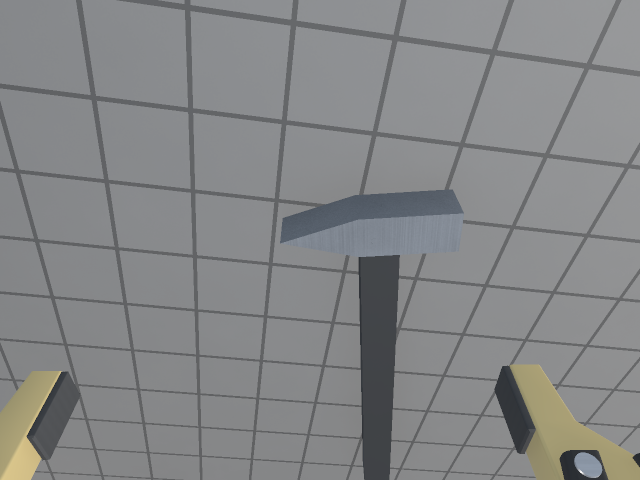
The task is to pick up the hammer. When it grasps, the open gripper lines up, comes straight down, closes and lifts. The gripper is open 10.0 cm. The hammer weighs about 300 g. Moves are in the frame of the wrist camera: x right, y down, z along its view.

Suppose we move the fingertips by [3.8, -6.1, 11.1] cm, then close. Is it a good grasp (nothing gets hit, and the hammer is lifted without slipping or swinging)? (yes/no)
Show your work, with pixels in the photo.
Open fingertips: [277, 183] and [486, 181]
Their height above the table: 0.4 cm
Way in: clear.
Between the pads: nothing. They close 0.2 cm to the side of it.
Answer: no

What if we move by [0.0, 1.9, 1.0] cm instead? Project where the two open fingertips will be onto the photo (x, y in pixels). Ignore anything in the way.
[96, 442] and [482, 437]
